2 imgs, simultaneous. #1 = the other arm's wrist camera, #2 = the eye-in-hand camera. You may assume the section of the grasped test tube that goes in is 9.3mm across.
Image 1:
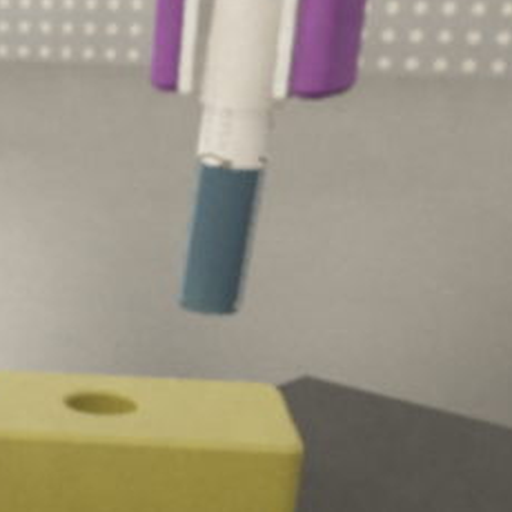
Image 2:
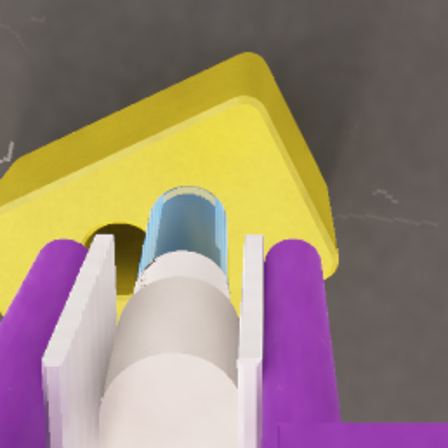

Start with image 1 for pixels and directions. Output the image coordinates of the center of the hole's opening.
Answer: (101,401)
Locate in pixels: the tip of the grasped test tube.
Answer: (207,307)
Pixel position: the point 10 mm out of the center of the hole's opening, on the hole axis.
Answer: (106,336)
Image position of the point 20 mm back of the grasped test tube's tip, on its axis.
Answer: (230,168)
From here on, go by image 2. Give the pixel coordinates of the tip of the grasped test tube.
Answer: (188,220)
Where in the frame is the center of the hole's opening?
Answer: (120,261)
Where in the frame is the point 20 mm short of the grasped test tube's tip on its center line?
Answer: (182,292)
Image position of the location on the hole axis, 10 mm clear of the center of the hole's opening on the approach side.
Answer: (108,295)
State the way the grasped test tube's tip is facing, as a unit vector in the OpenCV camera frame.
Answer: [-0.05, -0.19, 0.98]
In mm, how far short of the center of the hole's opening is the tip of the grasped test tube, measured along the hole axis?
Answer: 13.3 mm
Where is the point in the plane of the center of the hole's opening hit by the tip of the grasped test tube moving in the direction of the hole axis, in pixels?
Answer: (196,181)
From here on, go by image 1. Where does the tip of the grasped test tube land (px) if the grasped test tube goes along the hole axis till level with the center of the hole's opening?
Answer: (199,394)
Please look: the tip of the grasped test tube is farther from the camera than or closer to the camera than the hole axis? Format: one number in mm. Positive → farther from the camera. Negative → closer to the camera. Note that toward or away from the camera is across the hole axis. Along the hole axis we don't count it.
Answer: 6.7
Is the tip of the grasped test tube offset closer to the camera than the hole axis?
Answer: No
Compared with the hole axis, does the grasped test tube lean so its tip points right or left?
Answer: Left
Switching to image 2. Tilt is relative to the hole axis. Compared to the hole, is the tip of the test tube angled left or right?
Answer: Left.
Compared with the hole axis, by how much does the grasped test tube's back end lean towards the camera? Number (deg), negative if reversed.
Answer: 2.5
